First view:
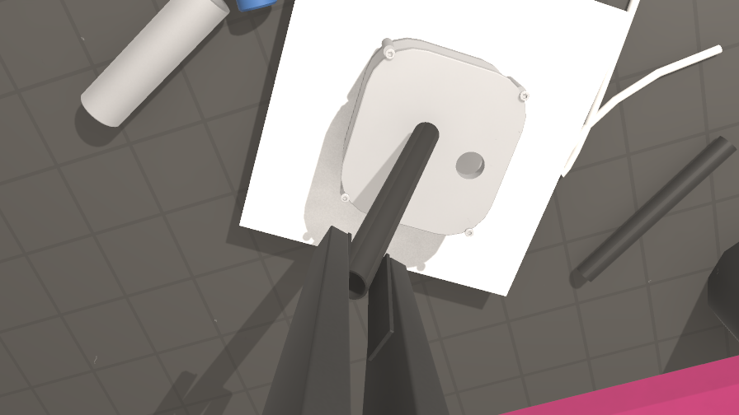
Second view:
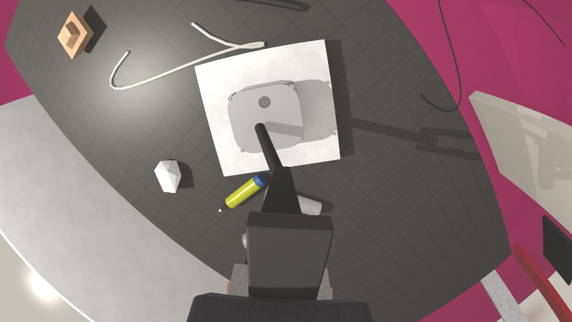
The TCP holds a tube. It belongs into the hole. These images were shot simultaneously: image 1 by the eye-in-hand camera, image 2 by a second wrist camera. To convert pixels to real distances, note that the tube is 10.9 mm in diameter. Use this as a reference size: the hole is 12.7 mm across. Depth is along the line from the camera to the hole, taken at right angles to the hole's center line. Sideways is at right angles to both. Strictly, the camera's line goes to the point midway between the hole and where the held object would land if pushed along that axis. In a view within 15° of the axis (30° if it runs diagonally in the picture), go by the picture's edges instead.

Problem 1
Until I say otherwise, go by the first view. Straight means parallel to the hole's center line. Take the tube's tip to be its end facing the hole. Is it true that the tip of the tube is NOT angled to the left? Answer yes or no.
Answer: yes
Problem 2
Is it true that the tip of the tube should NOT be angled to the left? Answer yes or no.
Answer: no
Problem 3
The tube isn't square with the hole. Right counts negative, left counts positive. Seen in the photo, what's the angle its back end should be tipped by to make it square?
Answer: -20.4°
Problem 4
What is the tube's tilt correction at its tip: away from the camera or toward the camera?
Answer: The tip needs 1.7° away from the camera.
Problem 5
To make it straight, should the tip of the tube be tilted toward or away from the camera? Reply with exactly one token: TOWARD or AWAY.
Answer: AWAY
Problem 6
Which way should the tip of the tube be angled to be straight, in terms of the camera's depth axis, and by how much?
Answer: Away from the camera, 1.7°
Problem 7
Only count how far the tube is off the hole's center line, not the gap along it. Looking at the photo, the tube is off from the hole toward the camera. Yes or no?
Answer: Yes
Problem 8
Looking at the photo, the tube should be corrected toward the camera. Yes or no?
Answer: No
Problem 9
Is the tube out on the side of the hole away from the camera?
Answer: No
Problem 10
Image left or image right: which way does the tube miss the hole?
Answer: Image left
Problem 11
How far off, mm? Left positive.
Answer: 12 mm
